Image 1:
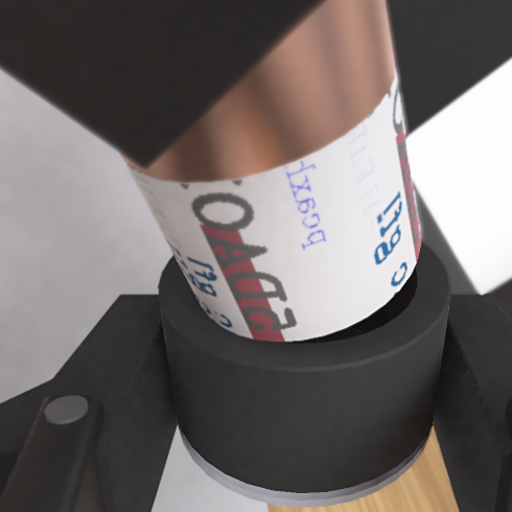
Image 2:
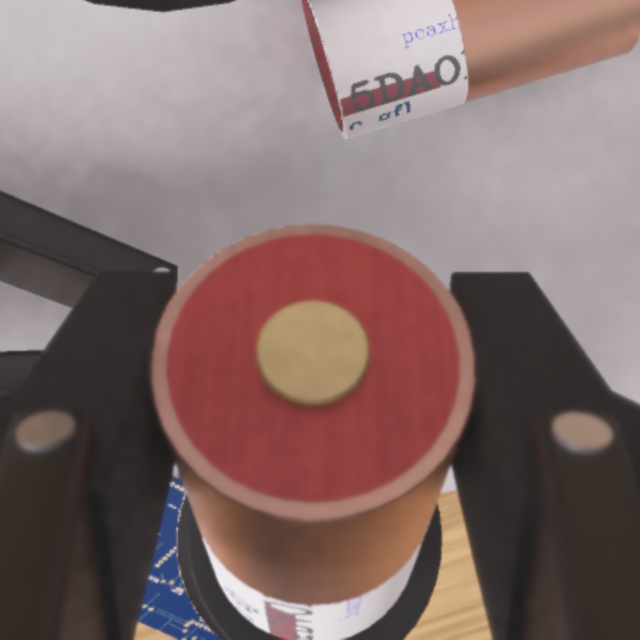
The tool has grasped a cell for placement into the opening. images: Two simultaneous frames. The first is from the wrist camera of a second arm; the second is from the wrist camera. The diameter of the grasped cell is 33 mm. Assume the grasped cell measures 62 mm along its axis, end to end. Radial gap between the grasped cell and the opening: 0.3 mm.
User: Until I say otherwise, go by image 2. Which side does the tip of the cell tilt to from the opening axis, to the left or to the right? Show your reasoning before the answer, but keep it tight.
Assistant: Tip at [312, 529]
50 mm back along its center line: [312, 399]
If it were straight, that would be at [413, 508]
The difference has a component of 91.9 px to the left
At about 8.86 px/mm, that's 91.9 / 8.86 = 10.4 mm
Its rear end leans asin(10.4 / 50) = 12° that way, so its tip points to the right
So: right
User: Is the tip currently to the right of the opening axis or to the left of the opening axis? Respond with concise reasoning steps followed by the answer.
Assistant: Tip at [312, 529], opening at [318, 530]
Gap along the axis ≈ 4.9 mm
Pushed straight in, it lands at [306, 530]
Its miss has a component of 12.4 px to the left
Scale that way ≈ 5.94 px/mm
Offset = 12.4 / 5.94 = 2.1 mm
So: left
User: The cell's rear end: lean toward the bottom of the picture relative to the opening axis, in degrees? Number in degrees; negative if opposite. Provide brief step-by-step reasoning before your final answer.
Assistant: Tip at [312, 529]
50 mm back along its center line: [312, 399]
If it were straight, that would be at [413, 508]
The difference has a component of 108.9 px toward the top of the picture
At about 9.45 px/mm, that's 108.9 / 9.45 = 11.5 mm
Its rear end leans asin(11.5 / 50) = 13° that way, so its tip points toward the bottom of the picture
So: -13
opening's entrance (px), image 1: [304, 271]
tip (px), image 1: [304, 250]
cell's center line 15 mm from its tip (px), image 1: [276, 166]
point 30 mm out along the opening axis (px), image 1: [303, 69]
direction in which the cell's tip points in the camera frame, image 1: [0.24, 0.71, 0.66]
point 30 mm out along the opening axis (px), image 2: [368, 520]
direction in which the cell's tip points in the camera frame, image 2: [0.01, 0.58, 0.81]
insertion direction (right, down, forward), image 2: [-0.20, 0.37, 0.91]
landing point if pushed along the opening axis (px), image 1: [305, 279]
